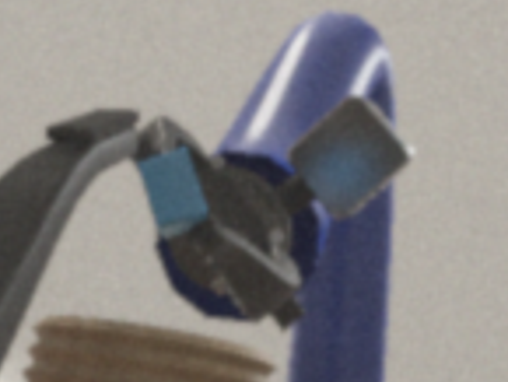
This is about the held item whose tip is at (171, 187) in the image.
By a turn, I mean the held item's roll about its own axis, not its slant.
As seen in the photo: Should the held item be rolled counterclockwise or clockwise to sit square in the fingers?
Counterclockwise
